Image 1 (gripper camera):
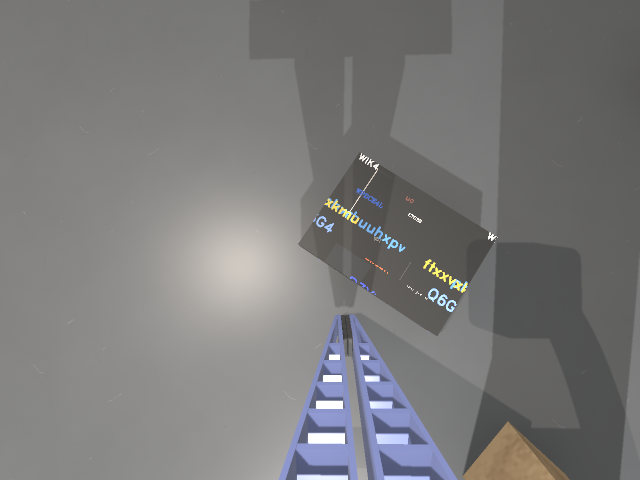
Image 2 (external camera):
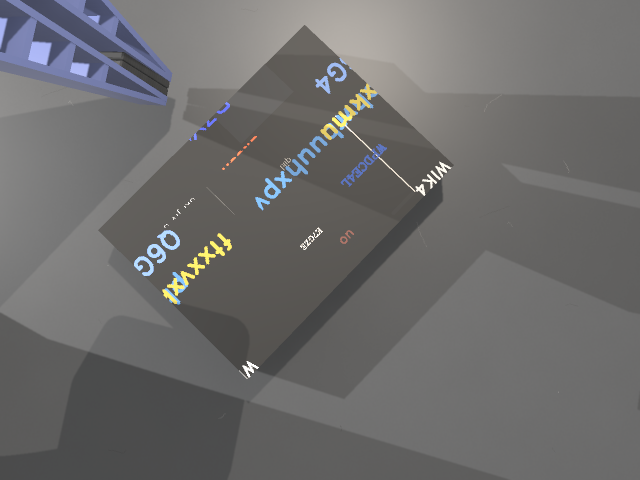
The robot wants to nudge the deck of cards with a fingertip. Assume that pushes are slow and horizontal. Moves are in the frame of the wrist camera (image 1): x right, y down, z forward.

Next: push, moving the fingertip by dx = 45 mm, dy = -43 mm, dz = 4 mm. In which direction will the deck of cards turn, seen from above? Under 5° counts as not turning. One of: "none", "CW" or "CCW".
CCW

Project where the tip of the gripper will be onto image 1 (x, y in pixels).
(417, 250)
